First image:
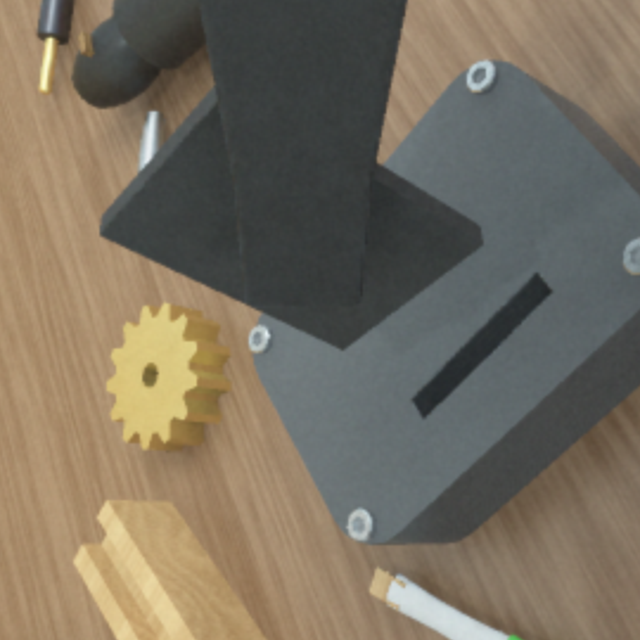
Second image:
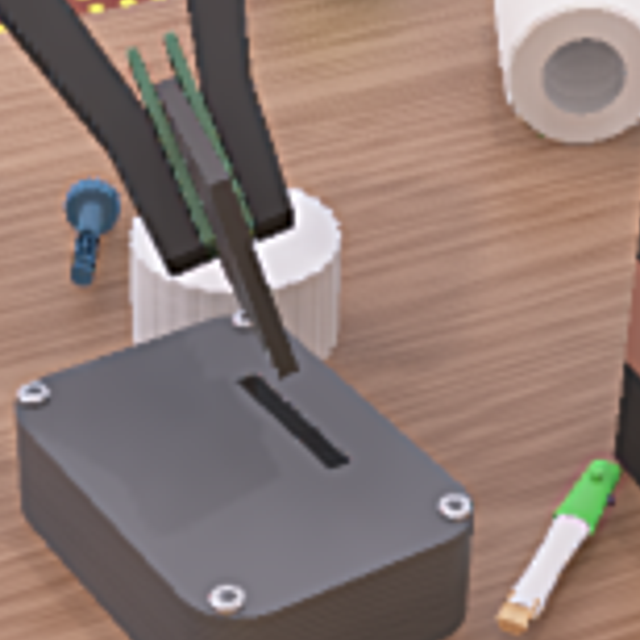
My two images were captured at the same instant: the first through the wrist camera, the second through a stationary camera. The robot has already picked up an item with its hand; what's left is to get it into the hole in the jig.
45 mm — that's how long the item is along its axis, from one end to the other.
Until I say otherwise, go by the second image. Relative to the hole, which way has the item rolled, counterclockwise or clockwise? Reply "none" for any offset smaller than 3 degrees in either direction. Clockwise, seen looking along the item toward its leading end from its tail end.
Clockwise

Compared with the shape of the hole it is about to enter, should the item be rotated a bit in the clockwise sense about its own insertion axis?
No
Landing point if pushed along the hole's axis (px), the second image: (260, 414)
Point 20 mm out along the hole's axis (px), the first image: (404, 330)

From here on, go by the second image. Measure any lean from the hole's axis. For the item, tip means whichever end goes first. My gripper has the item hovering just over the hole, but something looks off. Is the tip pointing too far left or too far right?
Too far right.

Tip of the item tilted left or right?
Right

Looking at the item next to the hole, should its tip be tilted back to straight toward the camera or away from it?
Its tip should be tilted back toward the camera.

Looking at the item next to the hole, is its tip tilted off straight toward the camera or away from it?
Its tip is tilted off away from the camera.
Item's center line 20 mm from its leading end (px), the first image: (307, 237)
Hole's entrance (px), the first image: (477, 348)
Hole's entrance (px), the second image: (292, 419)
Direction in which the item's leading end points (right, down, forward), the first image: [0.78, 0.36, 0.51]

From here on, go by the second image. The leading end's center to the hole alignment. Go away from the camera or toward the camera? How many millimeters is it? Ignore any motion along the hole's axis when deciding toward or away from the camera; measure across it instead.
1 mm toward

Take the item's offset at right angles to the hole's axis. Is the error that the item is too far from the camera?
Yes
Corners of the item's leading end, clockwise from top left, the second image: (224, 275), (243, 267), (299, 371), (279, 380)
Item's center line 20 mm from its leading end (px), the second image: (230, 239)
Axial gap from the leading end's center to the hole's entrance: 20 mm
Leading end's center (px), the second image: (261, 322)
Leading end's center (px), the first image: (408, 292)
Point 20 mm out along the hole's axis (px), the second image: (294, 327)
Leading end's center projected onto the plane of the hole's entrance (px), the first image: (482, 313)
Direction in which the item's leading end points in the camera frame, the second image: [0.26, 0.66, 0.70]

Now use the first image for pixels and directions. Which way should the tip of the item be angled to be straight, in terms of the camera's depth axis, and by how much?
Away from the camera, 15°
